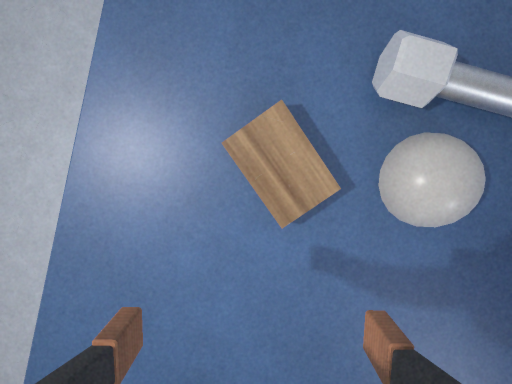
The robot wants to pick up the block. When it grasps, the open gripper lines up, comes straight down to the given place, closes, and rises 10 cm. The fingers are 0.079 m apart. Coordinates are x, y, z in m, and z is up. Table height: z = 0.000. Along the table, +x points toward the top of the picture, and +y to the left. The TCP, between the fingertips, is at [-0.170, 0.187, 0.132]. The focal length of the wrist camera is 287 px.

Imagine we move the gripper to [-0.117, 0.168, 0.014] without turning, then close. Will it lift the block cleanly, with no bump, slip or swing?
Yes

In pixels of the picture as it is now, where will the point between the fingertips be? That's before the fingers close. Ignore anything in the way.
[279, 164]

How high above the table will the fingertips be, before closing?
0.014 m
